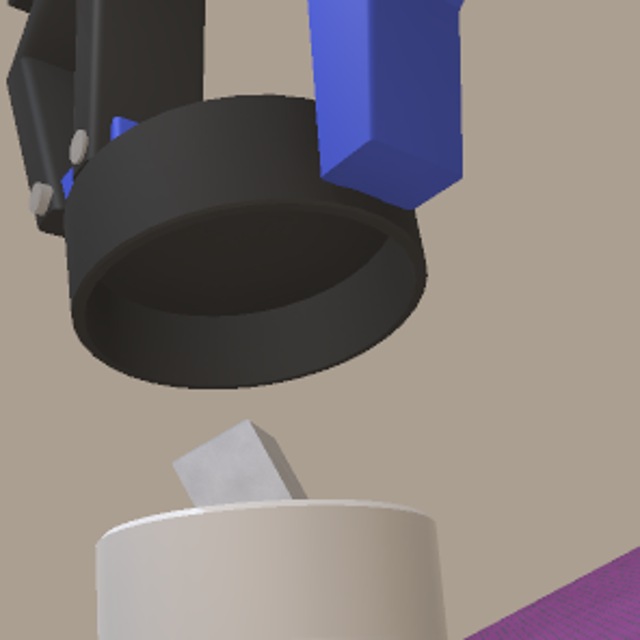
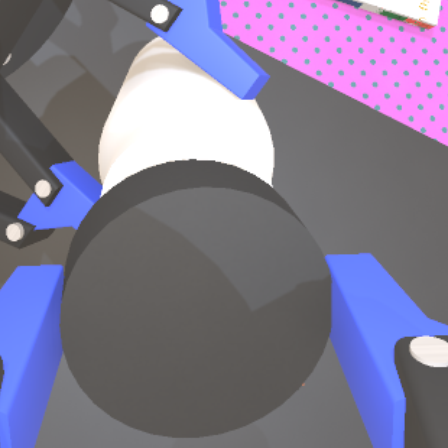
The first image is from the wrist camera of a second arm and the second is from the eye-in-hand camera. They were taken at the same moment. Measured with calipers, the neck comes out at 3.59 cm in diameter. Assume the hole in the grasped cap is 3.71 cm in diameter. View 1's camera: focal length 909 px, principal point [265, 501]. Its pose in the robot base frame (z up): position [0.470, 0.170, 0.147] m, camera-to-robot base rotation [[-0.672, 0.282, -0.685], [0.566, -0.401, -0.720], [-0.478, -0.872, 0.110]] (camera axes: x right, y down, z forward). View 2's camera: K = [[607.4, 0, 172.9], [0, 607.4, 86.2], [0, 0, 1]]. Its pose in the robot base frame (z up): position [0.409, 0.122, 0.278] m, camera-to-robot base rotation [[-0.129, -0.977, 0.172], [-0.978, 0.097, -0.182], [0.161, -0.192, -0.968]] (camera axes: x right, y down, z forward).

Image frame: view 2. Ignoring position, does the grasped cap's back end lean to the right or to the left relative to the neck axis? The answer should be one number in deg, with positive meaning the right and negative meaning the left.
+7.3
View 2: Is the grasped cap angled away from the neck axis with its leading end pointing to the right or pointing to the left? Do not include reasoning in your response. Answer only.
left
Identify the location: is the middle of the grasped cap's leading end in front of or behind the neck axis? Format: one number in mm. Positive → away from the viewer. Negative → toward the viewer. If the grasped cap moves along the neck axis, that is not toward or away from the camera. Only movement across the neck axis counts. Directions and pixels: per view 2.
-0.1
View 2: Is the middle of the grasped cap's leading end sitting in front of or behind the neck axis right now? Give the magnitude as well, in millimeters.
in front, 0.1 mm
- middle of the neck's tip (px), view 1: [266, 533]
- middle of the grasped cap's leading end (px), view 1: [251, 312]
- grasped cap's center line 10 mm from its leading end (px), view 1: [240, 236]
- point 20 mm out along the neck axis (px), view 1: [254, 357]
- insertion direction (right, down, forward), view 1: [0.06, 0.98, -0.20]
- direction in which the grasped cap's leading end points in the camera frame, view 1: [0.14, 0.94, -0.30]
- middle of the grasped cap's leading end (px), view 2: [188, 275]
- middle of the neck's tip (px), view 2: [187, 211]
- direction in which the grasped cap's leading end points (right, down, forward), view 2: [-0.12, -0.21, 0.97]
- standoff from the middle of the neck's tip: 25.2 mm
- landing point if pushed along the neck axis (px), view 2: [186, 211]
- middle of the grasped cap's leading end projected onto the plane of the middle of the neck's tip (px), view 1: [265, 533]
